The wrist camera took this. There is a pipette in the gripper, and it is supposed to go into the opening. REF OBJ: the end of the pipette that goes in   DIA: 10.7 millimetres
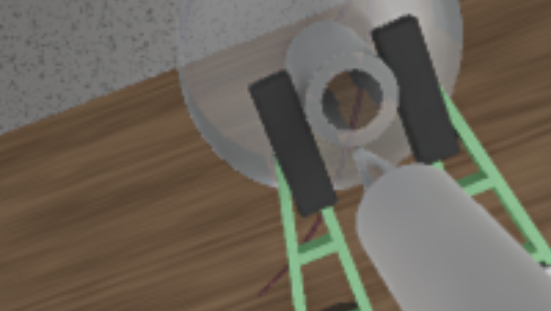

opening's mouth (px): (351, 100)
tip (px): (359, 152)
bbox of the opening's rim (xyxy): [321, 69, 382, 131]
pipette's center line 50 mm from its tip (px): (437, 251)
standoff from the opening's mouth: 0 mm
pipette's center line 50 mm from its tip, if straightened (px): (420, 252)
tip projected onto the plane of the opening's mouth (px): (359, 152)
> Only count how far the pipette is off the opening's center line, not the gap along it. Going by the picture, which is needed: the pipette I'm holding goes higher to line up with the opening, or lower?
higher
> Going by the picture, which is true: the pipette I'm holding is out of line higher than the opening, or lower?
lower
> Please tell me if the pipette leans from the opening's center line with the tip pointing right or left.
left
